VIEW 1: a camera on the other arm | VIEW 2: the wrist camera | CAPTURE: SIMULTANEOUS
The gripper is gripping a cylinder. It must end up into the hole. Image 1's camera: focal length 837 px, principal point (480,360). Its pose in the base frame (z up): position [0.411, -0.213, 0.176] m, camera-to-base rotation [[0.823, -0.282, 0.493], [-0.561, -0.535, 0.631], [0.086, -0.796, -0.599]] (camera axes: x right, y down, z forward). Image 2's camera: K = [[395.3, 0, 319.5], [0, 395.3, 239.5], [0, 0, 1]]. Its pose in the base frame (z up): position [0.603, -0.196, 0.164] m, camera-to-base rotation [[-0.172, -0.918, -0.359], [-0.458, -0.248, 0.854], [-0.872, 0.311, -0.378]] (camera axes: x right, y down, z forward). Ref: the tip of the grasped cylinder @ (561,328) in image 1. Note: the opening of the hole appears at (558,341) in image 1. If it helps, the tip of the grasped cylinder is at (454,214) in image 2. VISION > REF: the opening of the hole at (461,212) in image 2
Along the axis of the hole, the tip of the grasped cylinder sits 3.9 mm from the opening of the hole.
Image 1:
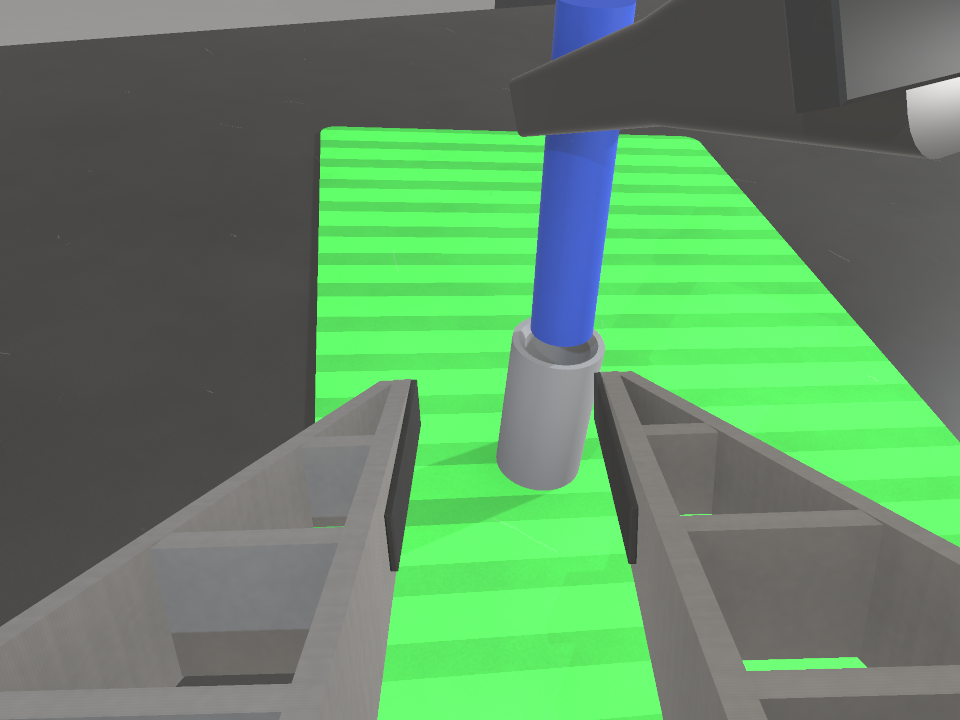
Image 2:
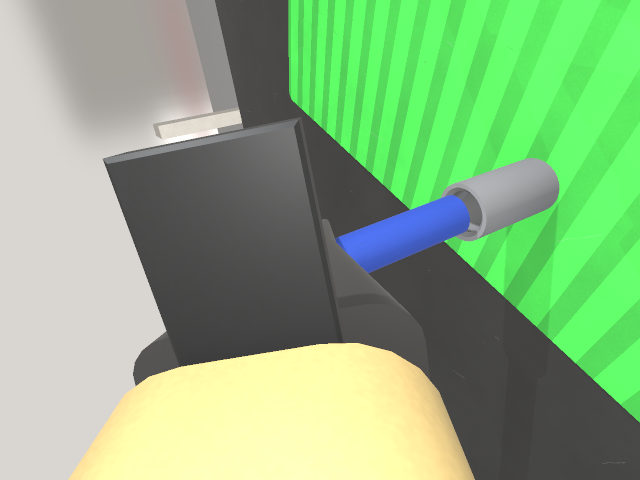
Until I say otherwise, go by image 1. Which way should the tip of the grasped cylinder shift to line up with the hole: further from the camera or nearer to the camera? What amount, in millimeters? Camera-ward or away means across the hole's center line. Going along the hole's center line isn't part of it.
0.3 mm nearer
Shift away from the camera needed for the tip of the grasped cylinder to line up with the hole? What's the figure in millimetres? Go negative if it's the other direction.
-0.3
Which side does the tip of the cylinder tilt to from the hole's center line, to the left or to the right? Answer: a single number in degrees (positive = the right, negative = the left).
+3
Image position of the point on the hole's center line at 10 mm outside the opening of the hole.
(564,310)
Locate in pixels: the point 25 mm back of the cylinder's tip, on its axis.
(570,246)
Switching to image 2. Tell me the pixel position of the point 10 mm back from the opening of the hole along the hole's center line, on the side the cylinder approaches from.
(443,219)
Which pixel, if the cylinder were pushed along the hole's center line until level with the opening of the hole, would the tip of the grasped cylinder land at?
(461,211)
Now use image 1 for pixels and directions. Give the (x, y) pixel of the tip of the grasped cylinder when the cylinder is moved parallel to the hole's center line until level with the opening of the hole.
(559,340)
